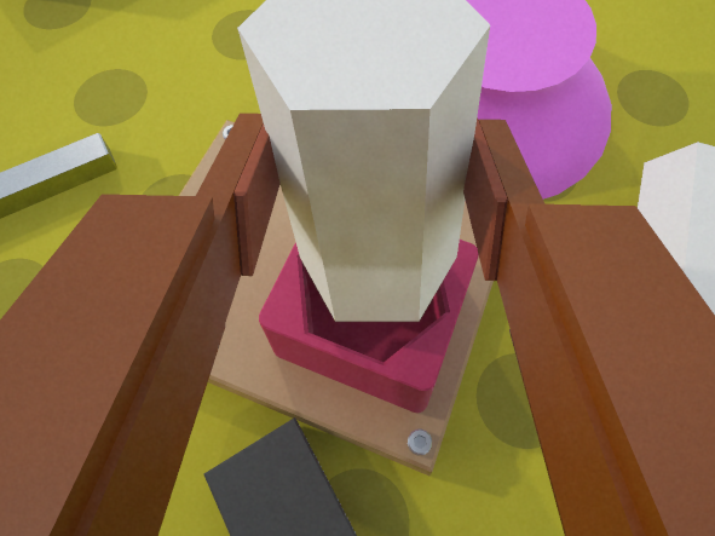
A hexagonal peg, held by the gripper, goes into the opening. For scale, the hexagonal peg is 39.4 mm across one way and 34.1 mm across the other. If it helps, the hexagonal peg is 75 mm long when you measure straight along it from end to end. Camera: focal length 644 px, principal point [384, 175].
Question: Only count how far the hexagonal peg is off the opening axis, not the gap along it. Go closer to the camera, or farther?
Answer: Closer.
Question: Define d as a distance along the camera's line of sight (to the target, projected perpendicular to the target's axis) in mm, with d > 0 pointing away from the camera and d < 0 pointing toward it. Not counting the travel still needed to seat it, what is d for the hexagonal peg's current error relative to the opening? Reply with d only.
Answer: 5
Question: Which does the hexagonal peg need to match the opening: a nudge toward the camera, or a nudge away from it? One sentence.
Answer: It needs a nudge toward the camera.
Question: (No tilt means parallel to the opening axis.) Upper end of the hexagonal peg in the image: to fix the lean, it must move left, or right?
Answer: right
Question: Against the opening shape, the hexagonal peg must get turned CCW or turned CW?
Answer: CW
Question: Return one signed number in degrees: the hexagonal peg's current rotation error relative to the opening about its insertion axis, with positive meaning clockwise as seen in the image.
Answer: -21
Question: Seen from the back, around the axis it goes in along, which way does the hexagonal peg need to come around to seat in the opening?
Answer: Clockwise
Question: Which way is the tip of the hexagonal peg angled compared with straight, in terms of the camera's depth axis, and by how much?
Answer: Toward the camera, 5°
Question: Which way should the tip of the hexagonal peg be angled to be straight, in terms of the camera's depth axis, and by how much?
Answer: Away from the camera, 5°
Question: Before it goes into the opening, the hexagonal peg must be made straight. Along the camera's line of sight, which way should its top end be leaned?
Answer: Toward the camera
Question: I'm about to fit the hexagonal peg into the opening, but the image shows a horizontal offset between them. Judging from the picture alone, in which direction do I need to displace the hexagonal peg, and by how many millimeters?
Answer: Left, 2 mm.
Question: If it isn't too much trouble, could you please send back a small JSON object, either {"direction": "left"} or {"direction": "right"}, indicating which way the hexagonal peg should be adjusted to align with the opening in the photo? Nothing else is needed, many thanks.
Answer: {"direction": "left"}
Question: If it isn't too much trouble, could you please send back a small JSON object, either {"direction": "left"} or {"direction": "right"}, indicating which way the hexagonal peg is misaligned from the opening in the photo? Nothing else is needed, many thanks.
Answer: {"direction": "right"}
